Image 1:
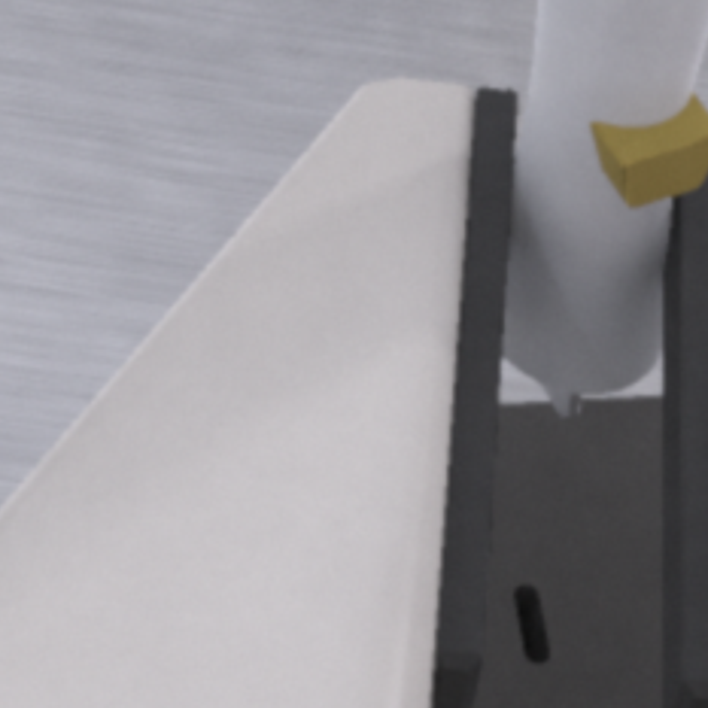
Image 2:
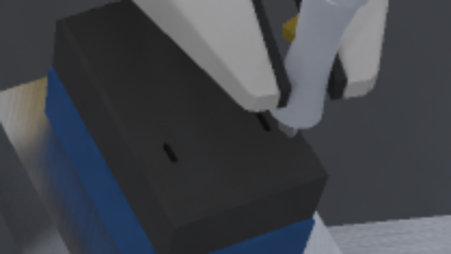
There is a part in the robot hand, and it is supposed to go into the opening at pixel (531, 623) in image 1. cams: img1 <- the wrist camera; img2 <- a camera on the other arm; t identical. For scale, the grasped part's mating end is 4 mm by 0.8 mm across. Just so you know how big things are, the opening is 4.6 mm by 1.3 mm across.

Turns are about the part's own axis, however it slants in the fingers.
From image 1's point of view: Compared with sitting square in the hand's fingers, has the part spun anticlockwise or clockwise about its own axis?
Anticlockwise
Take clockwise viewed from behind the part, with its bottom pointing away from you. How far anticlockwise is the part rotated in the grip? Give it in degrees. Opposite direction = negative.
30.1
